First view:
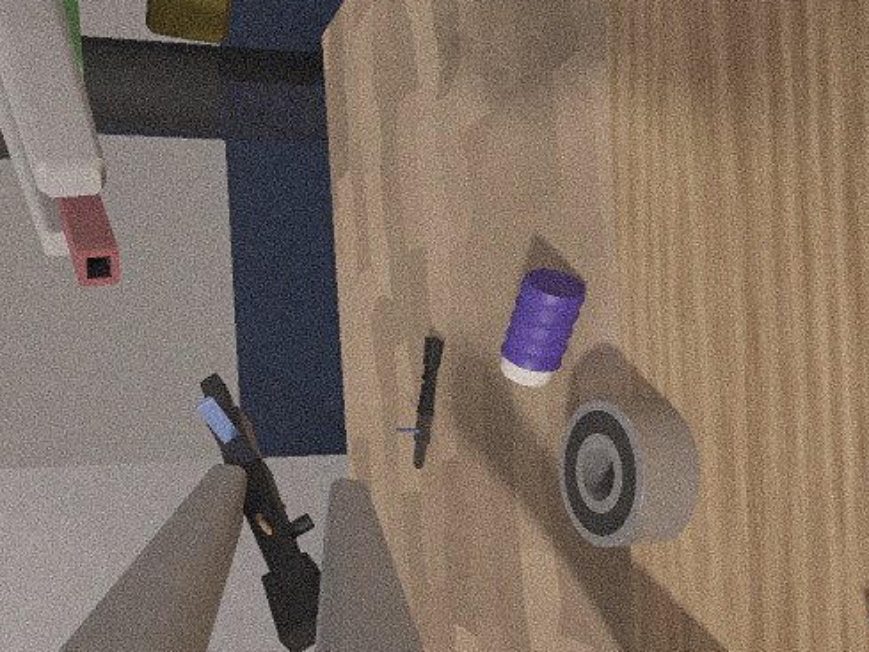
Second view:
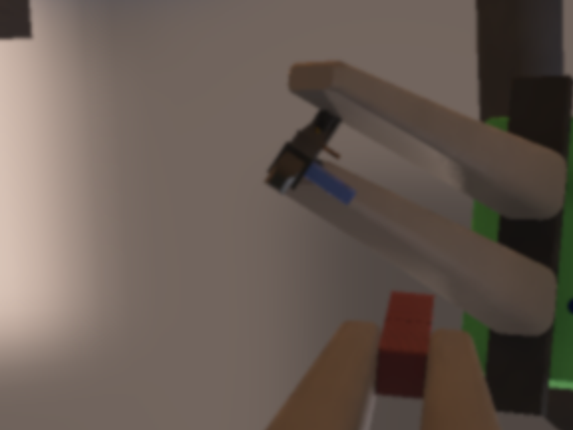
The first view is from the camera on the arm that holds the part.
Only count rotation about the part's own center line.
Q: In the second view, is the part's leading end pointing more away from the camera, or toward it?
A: toward
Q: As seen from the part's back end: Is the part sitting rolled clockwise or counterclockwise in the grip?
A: counterclockwise
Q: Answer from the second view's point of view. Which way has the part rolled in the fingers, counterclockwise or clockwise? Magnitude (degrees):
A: clockwise, 30°
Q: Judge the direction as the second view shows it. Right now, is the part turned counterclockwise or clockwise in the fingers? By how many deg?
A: clockwise, 30°
